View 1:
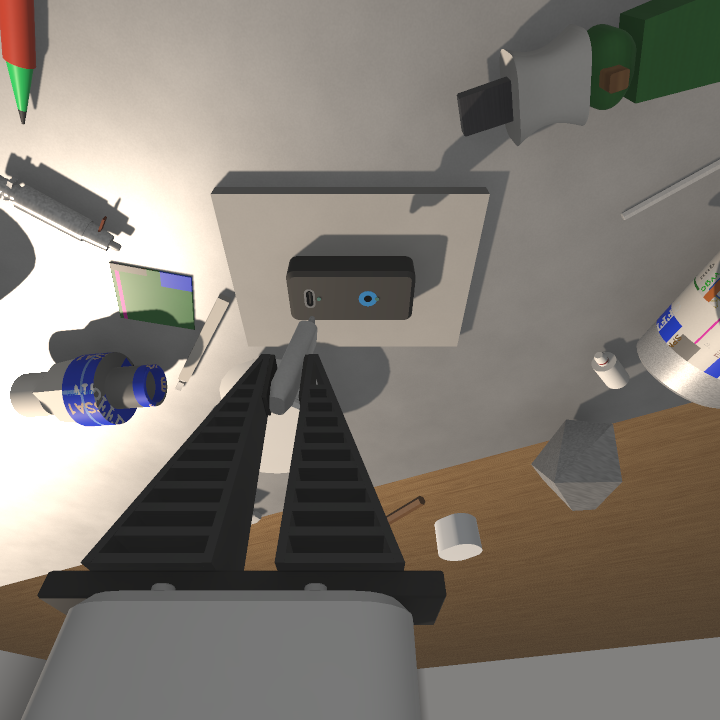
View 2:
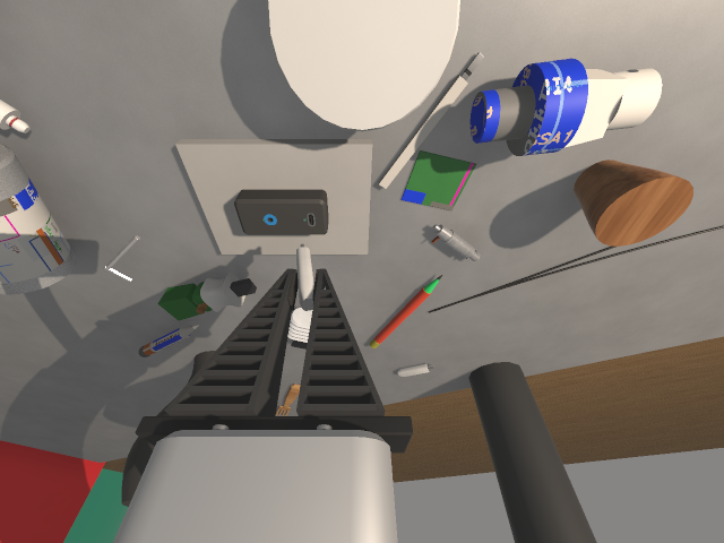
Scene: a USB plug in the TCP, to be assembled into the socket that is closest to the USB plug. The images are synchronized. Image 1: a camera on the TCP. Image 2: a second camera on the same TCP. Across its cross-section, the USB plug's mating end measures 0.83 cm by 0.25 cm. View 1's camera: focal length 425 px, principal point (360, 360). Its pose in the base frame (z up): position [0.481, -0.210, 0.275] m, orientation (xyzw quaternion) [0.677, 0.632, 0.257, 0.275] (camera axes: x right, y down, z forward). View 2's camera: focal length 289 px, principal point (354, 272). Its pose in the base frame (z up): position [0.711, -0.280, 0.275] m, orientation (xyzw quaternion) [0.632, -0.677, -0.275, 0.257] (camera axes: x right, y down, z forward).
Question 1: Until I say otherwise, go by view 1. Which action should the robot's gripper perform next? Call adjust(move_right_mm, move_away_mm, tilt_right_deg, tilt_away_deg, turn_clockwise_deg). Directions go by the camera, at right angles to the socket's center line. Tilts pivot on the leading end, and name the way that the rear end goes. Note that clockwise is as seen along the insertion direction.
adjust(-2.6, 5.8, 11, -2, -7)
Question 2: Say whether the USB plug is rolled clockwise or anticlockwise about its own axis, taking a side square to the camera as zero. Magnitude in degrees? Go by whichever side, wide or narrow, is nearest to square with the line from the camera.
Anticlockwise, 15 deg
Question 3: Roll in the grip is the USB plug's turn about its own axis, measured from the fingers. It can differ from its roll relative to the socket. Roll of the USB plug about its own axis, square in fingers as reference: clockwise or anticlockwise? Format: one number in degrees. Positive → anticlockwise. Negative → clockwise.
-7
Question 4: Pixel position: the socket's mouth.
(309, 298)
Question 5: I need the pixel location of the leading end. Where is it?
(312, 323)
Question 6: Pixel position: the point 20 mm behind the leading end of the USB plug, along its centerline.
(298, 354)
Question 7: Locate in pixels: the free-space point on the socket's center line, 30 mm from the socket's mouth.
(303, 340)
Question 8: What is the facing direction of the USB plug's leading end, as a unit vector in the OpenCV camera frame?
[0.19, -0.69, 0.70]
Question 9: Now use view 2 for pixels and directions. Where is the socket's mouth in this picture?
(311, 219)
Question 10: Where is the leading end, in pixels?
(302, 248)
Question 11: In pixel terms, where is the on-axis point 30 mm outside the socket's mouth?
(306, 247)
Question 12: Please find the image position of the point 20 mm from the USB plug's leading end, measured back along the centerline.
(304, 270)
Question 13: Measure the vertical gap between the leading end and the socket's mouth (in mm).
24.8 mm
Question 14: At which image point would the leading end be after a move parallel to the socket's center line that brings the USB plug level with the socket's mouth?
(306, 226)
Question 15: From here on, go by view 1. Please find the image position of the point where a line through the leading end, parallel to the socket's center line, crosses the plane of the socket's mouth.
(316, 289)
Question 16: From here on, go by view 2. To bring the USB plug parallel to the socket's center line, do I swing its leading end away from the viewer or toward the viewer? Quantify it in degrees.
Toward, 3 deg
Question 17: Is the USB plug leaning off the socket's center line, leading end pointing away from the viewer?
Yes
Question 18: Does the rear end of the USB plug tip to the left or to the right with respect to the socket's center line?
Right
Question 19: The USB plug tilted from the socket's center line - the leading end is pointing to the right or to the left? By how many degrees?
Left, 10 deg
